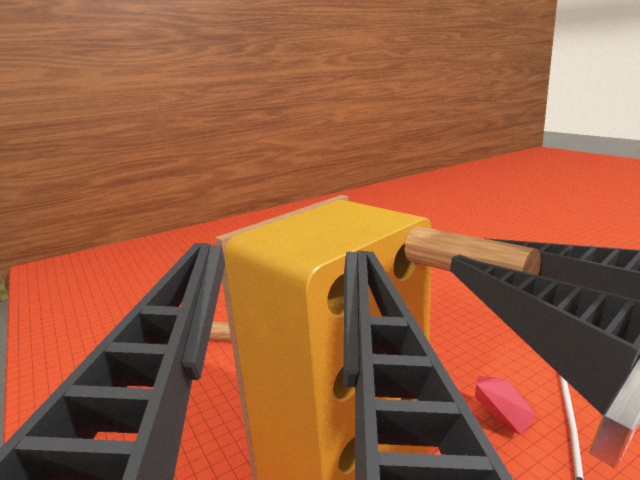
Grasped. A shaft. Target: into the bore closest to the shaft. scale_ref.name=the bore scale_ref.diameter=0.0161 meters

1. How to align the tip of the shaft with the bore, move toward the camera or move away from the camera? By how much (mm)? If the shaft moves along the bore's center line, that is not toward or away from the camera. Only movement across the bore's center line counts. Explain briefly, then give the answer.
Tip at x=415, y=244, bore at x=405, y=261
Gap along the axis ≈ 0.5 mm
Pushed straight in, it lands at x=414, y=243
Its miss has a component of 3.7 px away from the camera
Scale that way ≈ 1.25 px/mm
Offset = 3.7 / 1.25 = 3.0 mm
So: Toward, 3.0 mm
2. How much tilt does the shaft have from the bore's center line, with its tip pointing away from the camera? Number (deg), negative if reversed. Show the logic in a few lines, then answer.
If it were straight, the shaft would be seen about 58° from end-on
It's seen about 57° from end-on
Its tail end leans 58 - 57 = 1° toward the camera, so its tip points away from the camera
So: 1
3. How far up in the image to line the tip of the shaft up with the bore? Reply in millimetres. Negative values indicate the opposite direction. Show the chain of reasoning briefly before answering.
Tip at x=415, y=244, bore at x=405, y=261
Gap along the axis ≈ 0.5 mm
Pushed straight in, it lands at x=414, y=243
Its miss has a component of 19.3 px up in the image
Scale that way ≈ 2.3 px/mm
Offset = 19.3 / 2.3 = 8.4 mm
So: -8.4
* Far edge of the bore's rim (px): x=415, y=263
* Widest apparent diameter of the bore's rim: 37 px
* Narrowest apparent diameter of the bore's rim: 20 px
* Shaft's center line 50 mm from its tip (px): x=530, y=269
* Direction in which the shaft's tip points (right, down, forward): [-0.70, -0.17, 0.69]
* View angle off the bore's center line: 57 deg
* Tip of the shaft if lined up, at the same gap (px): x=406, y=261
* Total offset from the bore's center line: 8.9 mm
